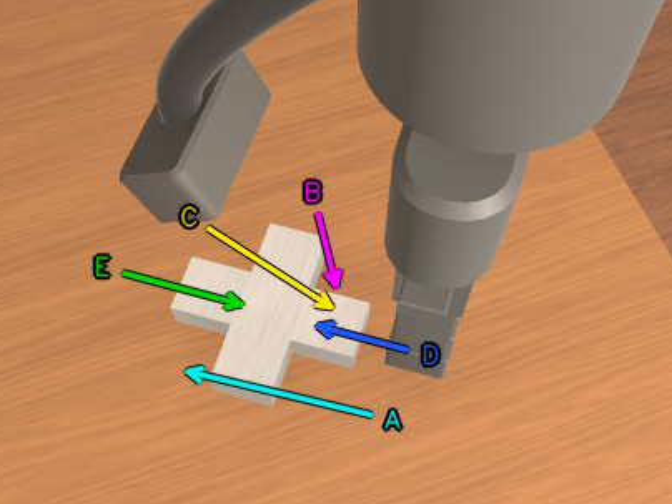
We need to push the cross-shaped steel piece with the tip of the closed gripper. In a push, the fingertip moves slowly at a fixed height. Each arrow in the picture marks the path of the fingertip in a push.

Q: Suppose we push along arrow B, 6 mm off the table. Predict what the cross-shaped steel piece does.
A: It slides, and turns clockwise by about 20° (seen from above).
